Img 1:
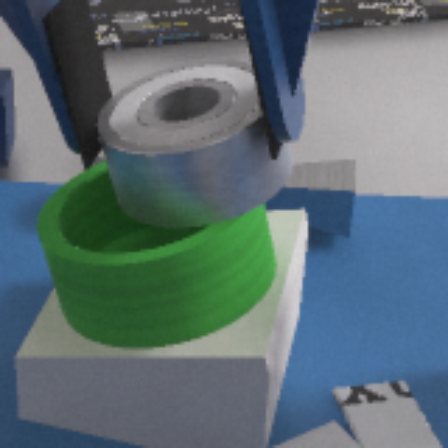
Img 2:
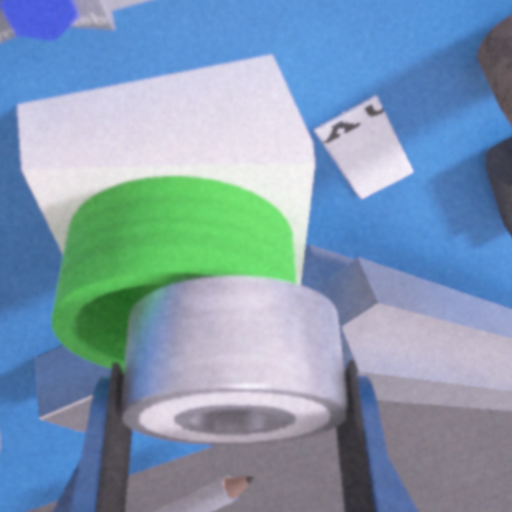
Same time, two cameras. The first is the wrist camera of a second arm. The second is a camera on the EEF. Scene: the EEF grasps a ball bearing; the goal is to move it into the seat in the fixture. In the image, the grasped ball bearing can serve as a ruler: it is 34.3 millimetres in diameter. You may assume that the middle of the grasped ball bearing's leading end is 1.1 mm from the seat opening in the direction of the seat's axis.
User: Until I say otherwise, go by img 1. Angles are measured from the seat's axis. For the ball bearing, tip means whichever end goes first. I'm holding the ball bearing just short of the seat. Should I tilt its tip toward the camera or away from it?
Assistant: Toward the camera.

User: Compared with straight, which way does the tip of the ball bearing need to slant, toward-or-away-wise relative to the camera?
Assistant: Toward the camera

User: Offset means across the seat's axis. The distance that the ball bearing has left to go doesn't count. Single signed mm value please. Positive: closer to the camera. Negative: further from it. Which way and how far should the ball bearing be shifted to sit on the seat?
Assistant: 2.2

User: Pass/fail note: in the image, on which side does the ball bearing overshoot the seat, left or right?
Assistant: Right

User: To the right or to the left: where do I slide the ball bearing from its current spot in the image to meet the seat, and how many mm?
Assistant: To the left, 11.6 mm

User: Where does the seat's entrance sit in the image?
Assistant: (146, 199)

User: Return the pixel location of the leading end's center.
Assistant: (203, 175)

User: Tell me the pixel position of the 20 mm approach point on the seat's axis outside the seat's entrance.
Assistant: (122, 105)

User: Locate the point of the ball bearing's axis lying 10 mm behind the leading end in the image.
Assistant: (192, 130)

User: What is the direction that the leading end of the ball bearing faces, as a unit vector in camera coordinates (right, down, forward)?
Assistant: [0.25, 0.85, 0.46]

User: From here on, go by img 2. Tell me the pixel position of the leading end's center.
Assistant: (233, 322)

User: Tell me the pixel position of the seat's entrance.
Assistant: (177, 333)

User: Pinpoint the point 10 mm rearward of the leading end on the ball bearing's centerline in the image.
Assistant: (234, 382)

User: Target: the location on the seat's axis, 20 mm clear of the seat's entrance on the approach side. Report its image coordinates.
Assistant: (170, 453)

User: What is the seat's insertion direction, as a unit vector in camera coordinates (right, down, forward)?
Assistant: [-0.01, -0.80, 0.60]

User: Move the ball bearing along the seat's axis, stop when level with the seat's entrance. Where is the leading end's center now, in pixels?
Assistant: (233, 316)

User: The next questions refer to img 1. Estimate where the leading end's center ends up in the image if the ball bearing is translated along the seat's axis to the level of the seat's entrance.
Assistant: (204, 179)

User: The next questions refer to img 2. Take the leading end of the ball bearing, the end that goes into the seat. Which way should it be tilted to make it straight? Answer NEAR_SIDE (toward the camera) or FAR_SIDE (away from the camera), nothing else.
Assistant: FAR_SIDE
